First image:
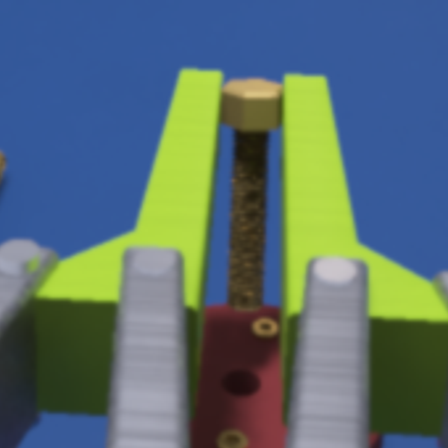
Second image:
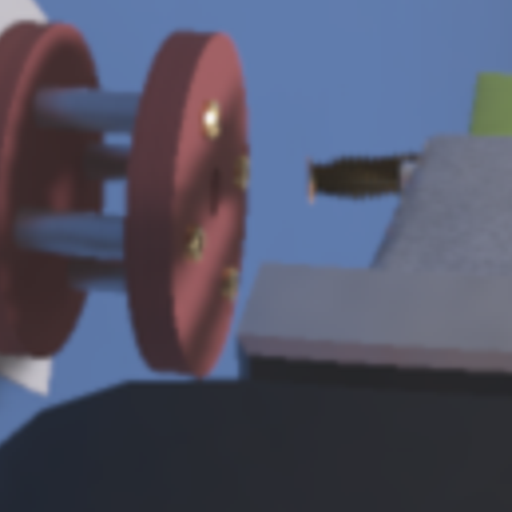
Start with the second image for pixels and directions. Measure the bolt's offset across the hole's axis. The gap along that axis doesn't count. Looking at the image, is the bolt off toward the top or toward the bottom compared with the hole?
It's off toward the top of the image.

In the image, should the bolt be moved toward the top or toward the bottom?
Bottom

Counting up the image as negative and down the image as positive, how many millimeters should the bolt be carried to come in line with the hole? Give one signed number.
+2.4 mm

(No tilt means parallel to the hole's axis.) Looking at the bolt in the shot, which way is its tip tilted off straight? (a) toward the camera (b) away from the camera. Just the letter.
a

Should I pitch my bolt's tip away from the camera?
Yes.

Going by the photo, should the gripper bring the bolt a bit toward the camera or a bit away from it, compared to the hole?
A bit toward the camera, 4.4 mm.

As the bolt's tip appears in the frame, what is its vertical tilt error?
Tip tilted down

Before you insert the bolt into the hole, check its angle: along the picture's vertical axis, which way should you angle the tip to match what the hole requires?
Up

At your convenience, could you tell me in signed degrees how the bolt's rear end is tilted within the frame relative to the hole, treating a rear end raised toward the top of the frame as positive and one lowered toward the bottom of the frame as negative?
+6.2°
